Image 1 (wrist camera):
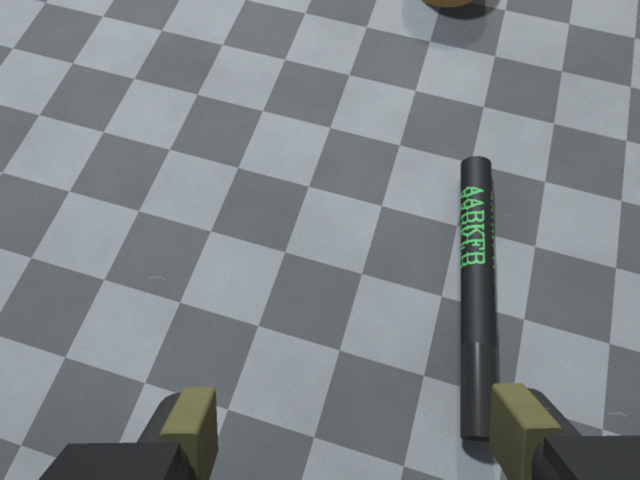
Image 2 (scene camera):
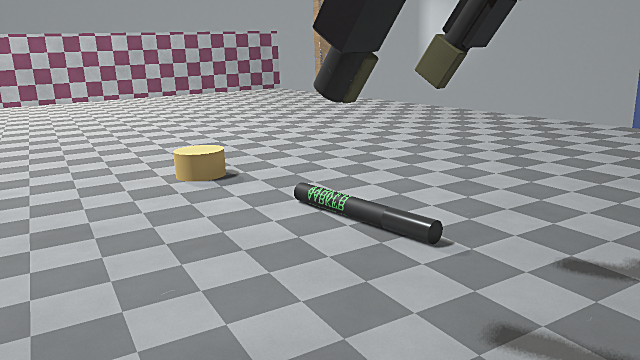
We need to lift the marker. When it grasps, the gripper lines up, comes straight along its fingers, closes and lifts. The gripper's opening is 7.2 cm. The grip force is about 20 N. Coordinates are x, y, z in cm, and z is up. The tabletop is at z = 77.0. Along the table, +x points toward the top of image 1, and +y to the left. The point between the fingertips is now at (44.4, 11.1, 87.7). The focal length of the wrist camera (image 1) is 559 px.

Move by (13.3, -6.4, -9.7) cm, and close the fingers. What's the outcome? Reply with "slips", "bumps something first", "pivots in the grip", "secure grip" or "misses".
secure grip

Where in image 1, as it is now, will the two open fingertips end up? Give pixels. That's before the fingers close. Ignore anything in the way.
(390, 180) and (527, 179)

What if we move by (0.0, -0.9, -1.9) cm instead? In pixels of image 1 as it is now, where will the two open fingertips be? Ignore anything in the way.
(257, 429) and (501, 425)

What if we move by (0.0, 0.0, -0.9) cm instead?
(222, 424) and (481, 421)

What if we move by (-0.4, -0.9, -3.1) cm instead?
(261, 446) and (492, 442)

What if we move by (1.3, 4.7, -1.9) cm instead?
(76, 384) and (312, 381)

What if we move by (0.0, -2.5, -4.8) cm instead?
(312, 439) and (522, 436)

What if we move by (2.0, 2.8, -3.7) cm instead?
(155, 373) and (368, 370)

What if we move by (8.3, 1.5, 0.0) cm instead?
(192, 155) and (411, 153)
